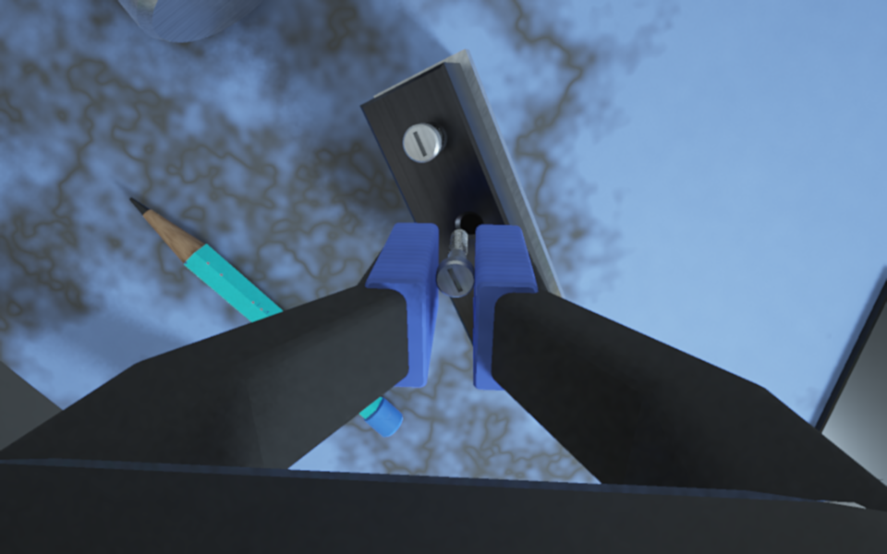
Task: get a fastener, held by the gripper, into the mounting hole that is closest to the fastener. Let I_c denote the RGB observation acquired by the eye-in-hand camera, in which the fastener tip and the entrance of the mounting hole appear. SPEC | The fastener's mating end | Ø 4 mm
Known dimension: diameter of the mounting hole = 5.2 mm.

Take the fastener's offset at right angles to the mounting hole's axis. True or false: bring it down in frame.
False
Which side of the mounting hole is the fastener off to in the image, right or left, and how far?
Left, 2 mm
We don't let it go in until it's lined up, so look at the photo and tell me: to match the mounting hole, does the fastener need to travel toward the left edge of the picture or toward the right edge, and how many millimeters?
Toward the right edge, 2 mm
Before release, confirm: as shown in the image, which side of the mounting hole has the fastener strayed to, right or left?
Left
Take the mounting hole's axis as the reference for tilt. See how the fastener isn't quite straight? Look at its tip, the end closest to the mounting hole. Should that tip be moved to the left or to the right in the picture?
Right
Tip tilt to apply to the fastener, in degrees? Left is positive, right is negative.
-10°
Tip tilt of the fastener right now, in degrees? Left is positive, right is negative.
+10°
